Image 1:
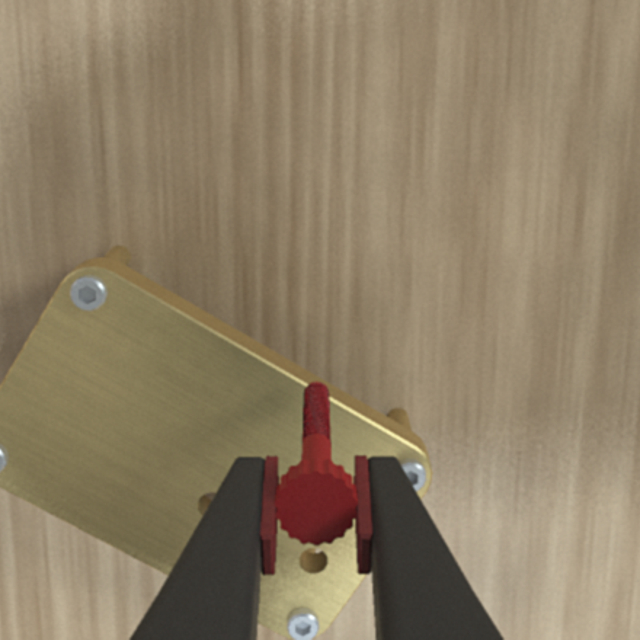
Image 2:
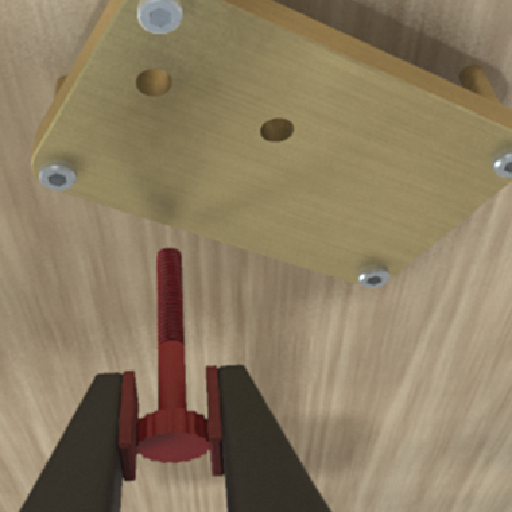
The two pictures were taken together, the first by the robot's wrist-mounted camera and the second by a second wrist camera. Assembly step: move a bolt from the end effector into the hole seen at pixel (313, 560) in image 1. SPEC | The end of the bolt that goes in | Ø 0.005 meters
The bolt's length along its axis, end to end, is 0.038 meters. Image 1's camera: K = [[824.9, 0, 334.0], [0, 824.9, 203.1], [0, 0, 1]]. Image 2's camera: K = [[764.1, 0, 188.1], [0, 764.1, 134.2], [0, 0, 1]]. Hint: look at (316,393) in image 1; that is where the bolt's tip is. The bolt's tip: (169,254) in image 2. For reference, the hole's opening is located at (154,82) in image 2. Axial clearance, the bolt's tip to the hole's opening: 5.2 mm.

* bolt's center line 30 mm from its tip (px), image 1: (316,479)
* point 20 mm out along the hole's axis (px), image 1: (313,631)
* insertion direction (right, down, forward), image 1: [-0.02, -0.22, 0.98]
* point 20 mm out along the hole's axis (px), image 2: (154,174)
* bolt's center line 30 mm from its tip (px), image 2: (172,401)
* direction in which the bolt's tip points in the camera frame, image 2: [-0.04, -0.71, 0.71]
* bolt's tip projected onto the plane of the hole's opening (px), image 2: (168,232)
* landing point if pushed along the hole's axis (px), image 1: (316,381)

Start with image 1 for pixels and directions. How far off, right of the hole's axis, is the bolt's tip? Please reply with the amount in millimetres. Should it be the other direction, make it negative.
0.5

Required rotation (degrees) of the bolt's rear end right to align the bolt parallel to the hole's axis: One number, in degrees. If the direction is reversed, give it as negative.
0

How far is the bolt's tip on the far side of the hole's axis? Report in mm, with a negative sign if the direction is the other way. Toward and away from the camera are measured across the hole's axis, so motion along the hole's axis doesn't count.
-39.5

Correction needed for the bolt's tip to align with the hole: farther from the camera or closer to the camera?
farther
